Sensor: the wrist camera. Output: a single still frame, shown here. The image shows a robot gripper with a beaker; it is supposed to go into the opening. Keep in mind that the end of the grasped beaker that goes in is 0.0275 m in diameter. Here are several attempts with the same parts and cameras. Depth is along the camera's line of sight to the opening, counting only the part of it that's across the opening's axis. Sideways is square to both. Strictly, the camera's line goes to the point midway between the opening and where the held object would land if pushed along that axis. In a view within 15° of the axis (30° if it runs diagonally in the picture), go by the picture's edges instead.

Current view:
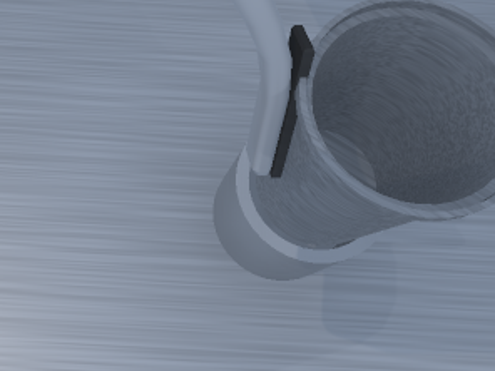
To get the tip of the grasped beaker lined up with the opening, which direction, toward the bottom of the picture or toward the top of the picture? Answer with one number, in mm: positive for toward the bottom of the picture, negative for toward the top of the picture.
-0.9
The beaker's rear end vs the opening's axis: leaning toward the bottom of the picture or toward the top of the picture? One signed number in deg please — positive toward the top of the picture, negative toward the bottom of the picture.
0
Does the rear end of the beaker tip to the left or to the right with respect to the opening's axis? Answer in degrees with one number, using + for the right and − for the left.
0
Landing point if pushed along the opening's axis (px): (312,188)
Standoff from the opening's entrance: 3.2 mm

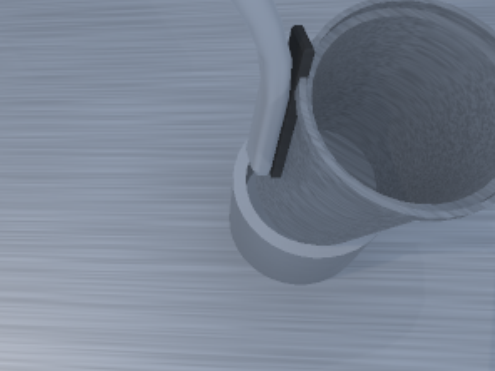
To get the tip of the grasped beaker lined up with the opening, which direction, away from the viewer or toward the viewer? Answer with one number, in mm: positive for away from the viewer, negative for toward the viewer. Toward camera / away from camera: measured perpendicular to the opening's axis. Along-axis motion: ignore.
1.8
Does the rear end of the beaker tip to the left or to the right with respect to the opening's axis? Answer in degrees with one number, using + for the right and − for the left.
10
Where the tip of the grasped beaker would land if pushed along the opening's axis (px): (314,189)
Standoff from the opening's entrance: 3.6 mm

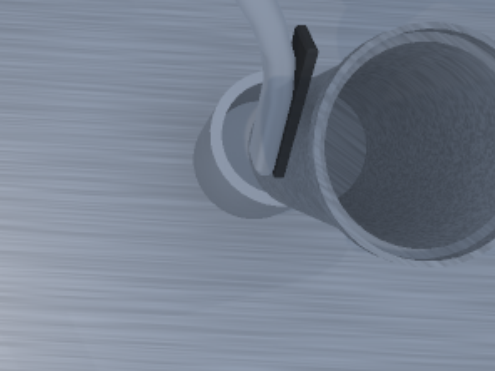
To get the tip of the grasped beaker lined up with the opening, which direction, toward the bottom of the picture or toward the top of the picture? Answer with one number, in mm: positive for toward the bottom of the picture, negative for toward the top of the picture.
-7.3
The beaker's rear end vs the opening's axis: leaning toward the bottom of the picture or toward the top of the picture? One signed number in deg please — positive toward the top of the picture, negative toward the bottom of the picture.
-12
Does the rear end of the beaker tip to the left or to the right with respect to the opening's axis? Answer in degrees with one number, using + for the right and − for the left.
4
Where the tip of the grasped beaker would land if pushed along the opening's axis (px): (284,164)
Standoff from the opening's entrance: 19.2 mm

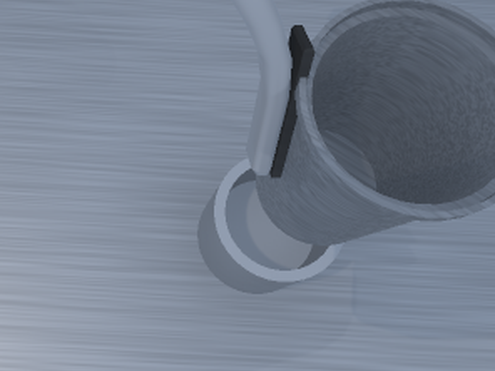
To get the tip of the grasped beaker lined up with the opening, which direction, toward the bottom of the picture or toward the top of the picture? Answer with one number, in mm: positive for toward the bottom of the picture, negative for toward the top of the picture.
0.0
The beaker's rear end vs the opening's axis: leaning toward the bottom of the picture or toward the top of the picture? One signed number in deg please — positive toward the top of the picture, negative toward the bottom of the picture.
0
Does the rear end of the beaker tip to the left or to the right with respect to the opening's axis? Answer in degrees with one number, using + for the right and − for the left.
0
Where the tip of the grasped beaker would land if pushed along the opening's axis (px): (280,214)
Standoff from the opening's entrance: 29.7 mm
